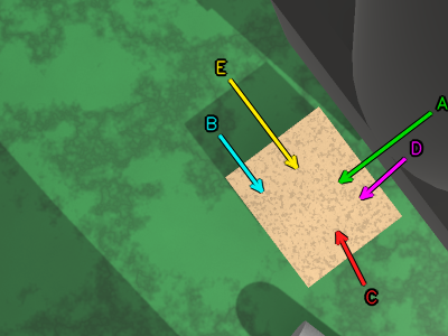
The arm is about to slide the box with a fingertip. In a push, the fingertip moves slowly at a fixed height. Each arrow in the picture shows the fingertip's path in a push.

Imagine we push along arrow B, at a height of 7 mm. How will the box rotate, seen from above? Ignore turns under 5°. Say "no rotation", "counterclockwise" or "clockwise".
counterclockwise

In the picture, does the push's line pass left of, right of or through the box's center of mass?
Left of it

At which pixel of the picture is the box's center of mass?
(315, 195)

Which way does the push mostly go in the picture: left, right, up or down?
down

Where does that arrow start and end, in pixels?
From (220, 136) to (261, 190)
